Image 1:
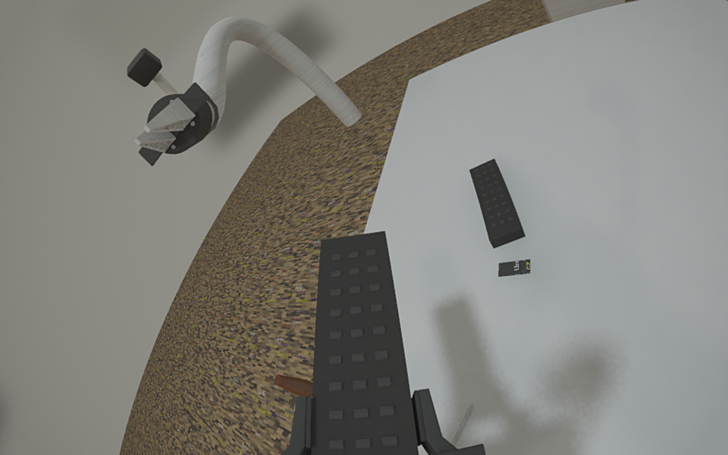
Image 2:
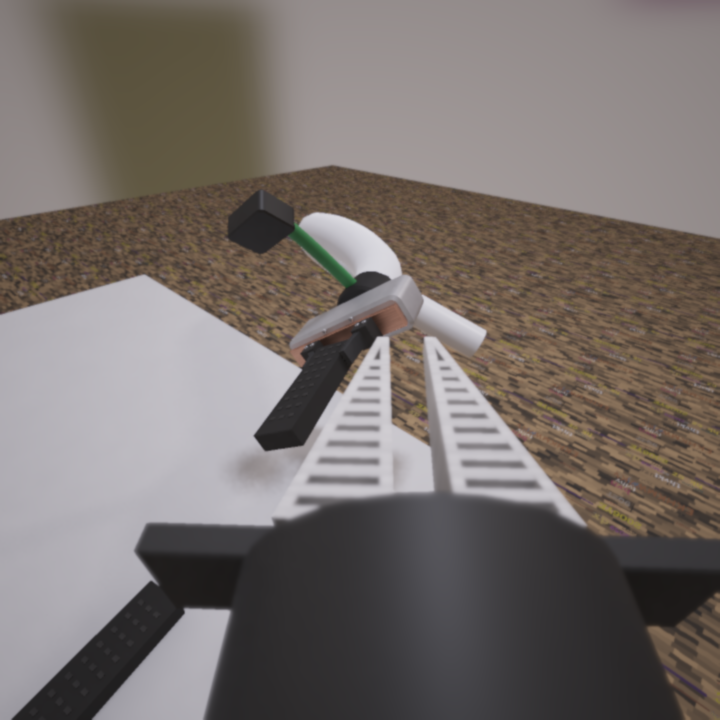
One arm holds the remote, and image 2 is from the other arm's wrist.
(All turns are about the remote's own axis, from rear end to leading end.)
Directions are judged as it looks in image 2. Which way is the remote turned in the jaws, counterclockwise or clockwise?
Clockwise
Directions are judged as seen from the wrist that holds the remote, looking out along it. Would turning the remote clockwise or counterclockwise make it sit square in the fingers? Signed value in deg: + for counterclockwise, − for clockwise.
-6
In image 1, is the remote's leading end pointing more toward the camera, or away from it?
Away
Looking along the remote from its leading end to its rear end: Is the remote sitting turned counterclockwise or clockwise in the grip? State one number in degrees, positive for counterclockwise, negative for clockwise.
-6
